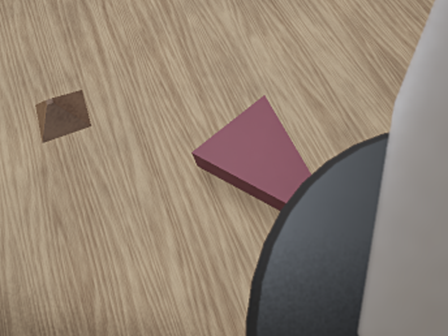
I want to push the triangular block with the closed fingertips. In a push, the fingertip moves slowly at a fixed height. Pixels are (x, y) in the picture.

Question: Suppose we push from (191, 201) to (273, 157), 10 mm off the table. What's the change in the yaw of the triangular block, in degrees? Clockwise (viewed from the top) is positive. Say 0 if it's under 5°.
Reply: 28
